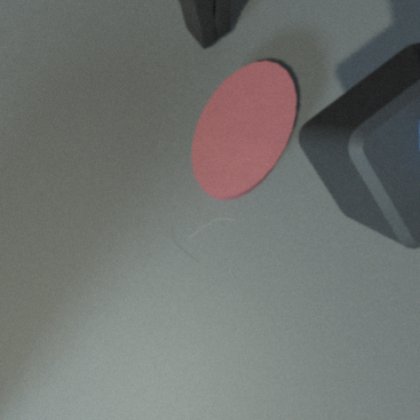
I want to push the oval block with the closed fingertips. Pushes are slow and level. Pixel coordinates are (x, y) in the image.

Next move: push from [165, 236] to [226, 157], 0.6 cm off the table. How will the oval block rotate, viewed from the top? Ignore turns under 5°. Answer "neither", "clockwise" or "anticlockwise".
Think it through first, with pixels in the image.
In the image, it goes mostly up.
The center of mass is at [244, 132].
The push's line passes through the center of mass.
Pushing up, through the center of mass, slides it with almost no turn.
Answer: neither
